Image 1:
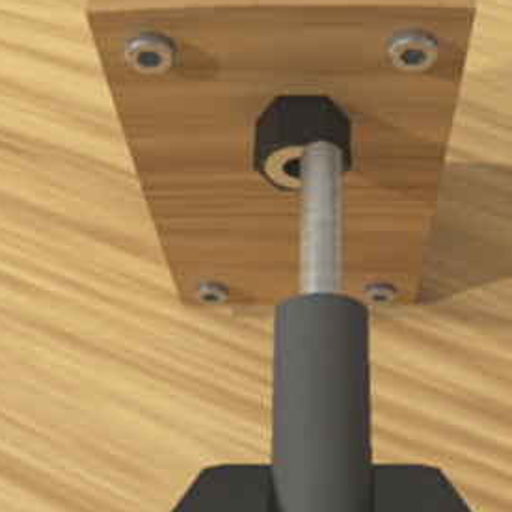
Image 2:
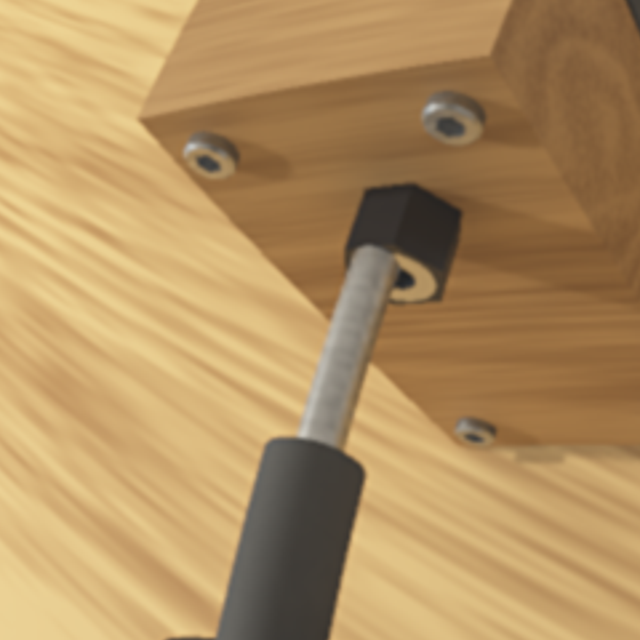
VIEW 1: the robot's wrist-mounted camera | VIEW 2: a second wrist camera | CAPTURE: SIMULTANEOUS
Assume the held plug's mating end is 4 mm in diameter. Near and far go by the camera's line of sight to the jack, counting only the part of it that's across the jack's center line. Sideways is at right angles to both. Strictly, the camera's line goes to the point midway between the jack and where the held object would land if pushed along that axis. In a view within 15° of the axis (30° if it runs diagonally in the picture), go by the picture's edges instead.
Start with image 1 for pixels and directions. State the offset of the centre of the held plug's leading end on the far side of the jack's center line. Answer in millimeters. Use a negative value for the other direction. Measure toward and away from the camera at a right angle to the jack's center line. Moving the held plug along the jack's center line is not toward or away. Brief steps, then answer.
Image 1: tip at (321,149), jack at (302,167)
Image 2: tip at (379,255), jack at (393,276)
Let g be the gap along the axis, d the offset away from image 1's camera, and s the offset to the right in image 1
s ≈ 1.9 mm
In image 1 it looks -1.8 mm out along the axis: 0.83 g + 0.56 d - 0.01 s = -1.8
In image 2 it looks -1.7 mm across the axis (right is positive): 0.62 d + 0.78 s = -1.7
Solving: g = 1.3 mm, d = -5.1 mm
=> -5.1

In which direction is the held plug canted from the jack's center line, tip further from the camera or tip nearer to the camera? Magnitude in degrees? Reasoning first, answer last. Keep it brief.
If it were straight, the held plug would be seen about 54° from end-on
It's seen about 53° from end-on
Its rear end leans 54 - 53 = 1° nearer to the camera, so its tip points further from the camera
=> further, 1°

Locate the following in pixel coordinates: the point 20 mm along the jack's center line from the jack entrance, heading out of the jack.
(299,345)

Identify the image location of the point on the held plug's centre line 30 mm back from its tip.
(321,444)

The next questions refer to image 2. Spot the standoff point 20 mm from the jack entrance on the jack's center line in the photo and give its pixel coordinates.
(332,500)

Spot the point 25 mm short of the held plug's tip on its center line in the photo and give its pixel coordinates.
(292,551)

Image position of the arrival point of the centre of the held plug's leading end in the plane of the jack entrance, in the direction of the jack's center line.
(383,241)

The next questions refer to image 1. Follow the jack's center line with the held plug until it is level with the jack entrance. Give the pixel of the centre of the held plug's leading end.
(321,139)

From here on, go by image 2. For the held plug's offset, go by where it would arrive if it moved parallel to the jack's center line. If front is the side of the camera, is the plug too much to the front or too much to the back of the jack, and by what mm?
Too much to the front, 5.2 mm.

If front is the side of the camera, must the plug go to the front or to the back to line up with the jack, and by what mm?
To the back, 5.2 mm.
